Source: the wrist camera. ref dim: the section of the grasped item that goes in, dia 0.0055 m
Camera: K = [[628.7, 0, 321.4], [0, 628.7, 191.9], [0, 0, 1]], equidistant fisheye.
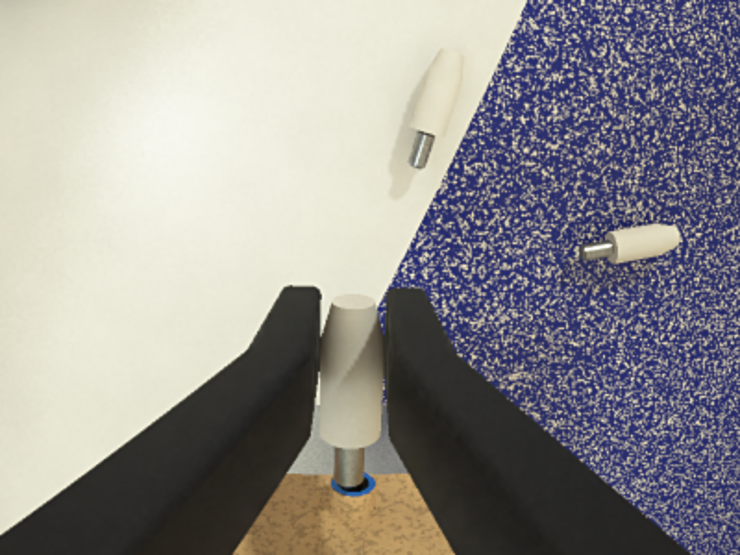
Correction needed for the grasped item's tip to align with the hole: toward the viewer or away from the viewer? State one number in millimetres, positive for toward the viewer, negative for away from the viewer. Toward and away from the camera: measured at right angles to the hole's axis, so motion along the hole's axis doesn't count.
-4.3
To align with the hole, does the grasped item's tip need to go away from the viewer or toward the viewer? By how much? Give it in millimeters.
4.3 mm away
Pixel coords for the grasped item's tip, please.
[348, 481]
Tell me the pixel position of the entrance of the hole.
[353, 483]
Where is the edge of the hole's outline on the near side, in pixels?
[353, 492]
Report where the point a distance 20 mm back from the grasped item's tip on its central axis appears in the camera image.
[351, 387]
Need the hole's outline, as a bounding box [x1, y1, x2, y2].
[337, 474, 369, 492]
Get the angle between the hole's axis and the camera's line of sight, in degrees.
53
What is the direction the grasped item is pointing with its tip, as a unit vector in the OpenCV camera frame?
[-0.01, 0.98, 0.19]
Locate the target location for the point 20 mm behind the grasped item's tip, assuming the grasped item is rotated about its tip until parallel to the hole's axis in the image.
[351, 387]
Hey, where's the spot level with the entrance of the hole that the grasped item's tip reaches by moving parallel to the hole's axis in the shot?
[347, 496]
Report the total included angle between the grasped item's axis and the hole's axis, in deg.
0
